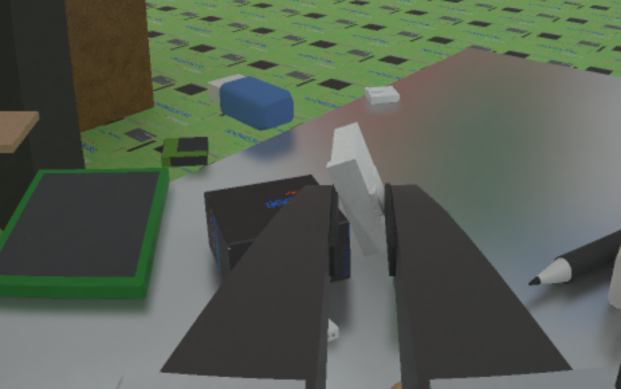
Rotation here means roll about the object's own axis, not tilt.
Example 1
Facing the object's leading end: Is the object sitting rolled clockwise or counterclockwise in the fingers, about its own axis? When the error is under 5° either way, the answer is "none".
clockwise

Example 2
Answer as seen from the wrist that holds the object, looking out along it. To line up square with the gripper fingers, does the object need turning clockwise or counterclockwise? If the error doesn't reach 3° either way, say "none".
clockwise

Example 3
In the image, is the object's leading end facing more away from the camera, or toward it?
away

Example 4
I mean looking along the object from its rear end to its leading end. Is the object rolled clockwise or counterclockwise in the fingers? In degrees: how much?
counterclockwise, 20°

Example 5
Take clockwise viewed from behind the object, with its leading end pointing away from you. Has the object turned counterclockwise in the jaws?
yes
